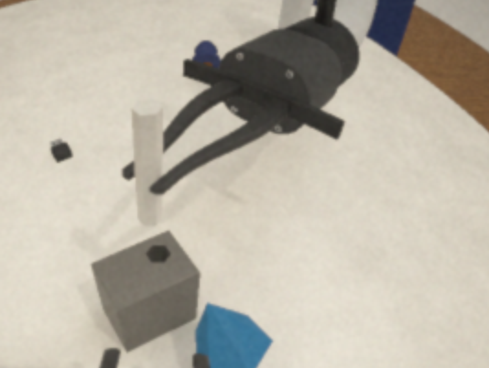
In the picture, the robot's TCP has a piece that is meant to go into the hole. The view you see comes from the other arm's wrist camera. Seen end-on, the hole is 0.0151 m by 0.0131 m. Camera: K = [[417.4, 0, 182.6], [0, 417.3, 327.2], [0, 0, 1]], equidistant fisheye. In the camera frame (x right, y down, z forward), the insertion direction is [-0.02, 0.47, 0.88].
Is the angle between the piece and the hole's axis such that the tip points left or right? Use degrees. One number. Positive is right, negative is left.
-1.3
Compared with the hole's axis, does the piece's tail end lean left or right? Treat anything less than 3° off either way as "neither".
neither
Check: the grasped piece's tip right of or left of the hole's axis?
Left
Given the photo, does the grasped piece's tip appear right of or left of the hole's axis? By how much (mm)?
3.5 mm left
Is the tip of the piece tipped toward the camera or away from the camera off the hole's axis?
Away
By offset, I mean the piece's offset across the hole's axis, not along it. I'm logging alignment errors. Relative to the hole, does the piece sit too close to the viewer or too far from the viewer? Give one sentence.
It sits too far from the viewer.
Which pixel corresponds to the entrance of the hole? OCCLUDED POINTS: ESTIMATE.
(158, 253)
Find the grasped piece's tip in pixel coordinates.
(149, 218)
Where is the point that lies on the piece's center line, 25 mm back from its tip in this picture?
(148, 184)
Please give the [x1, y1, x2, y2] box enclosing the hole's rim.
[146, 245, 170, 262]
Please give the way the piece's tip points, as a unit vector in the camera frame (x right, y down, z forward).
[-0.04, 0.44, 0.90]
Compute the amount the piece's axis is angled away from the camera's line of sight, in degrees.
41.1
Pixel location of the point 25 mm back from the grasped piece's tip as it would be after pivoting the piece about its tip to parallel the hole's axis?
(147, 183)
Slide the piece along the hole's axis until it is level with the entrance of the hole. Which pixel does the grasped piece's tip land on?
(152, 250)
